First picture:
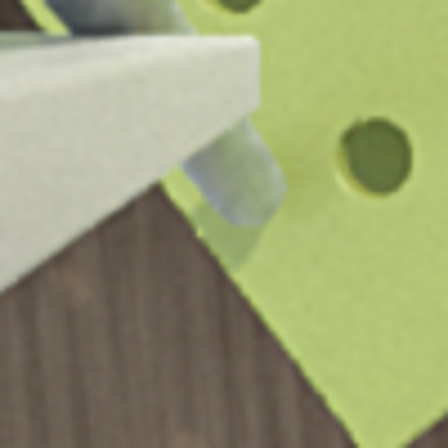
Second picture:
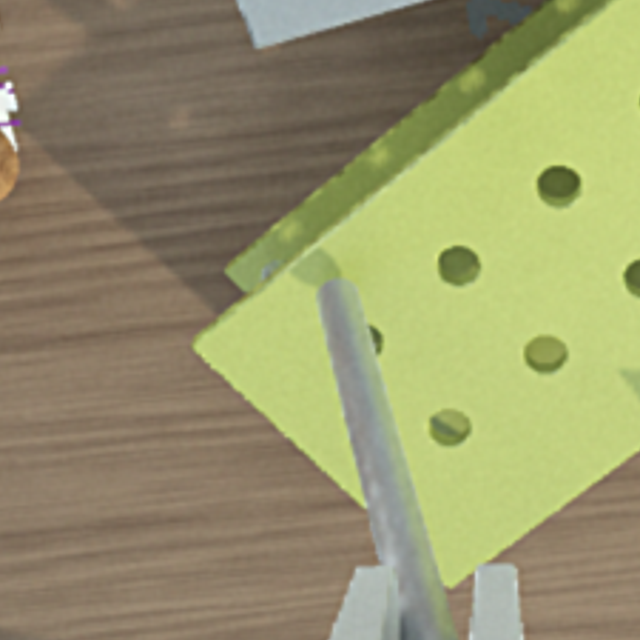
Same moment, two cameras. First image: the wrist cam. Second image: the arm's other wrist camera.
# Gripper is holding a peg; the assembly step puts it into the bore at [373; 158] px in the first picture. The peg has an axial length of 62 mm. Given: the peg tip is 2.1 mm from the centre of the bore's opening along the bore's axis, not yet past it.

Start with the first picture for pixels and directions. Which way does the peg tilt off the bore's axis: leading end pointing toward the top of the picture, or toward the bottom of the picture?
Down
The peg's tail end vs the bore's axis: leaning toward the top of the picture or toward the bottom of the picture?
Up
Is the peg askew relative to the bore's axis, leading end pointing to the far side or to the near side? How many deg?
15.6° to the far side
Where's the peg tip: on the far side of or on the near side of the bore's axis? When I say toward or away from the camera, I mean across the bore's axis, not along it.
Far side
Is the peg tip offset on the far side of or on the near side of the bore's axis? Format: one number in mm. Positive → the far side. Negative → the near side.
9
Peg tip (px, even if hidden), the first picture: (249, 191)
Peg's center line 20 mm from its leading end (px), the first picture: (203, 127)
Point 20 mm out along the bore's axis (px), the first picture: (281, 186)
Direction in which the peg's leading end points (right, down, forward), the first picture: [0.05, 0.29, 0.95]
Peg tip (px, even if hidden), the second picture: (335, 292)
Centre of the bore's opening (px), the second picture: (361, 343)
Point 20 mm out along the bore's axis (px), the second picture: (337, 436)
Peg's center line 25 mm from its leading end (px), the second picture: (373, 434)
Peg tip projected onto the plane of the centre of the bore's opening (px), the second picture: (338, 284)
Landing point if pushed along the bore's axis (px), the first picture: (259, 188)
